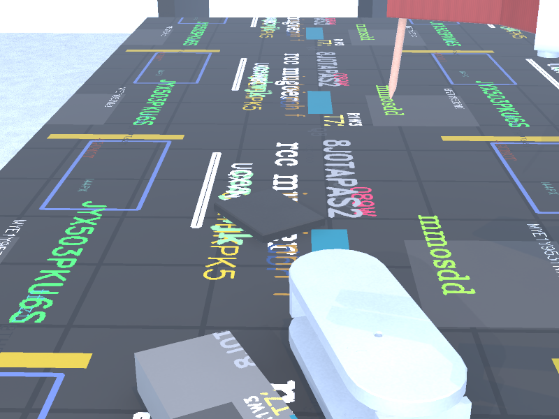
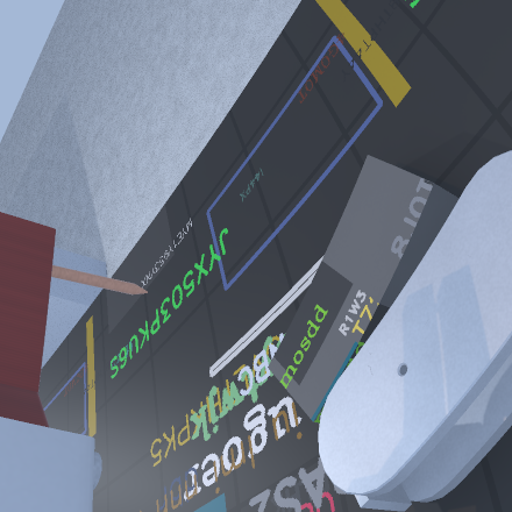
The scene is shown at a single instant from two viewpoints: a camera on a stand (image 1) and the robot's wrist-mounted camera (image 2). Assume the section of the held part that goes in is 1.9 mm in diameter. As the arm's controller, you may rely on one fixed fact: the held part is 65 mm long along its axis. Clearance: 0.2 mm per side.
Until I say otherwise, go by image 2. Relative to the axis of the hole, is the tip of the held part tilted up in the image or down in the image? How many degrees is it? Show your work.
Tip at [147, 292]
10 mm back along its center line: [96, 280]
If it were straight, that would be at [95, 276]
The difference has a component of 3.5 px down in the image
At about 6.1 px/mm, that's 3.5 / 6.1 = 0.6 mm
Its tail end leans asin(0.6 / 10) = 3° that way, so its tip points up in the image
Answer: Up, 3 degrees
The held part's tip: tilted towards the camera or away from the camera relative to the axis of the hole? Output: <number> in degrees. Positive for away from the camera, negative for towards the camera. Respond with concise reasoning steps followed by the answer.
If it were straight, the held part would be seen about 64° from end-on
It's seen about 59° from end-on
Its tail end leans 64 - 59 = 5° towards the camera, so its tip points away from the camera
Answer: +5
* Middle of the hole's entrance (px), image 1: [378, 334]
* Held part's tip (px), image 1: [390, 98]
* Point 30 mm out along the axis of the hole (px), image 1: [383, 238]
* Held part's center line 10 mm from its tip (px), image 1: [396, 59]
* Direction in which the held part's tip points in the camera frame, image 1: [-0.10, 0.92, 0.38]
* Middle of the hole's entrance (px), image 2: [402, 369]
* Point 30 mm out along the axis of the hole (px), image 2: [311, 341]
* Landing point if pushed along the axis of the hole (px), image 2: [401, 369]
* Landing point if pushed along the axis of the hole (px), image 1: [378, 334]
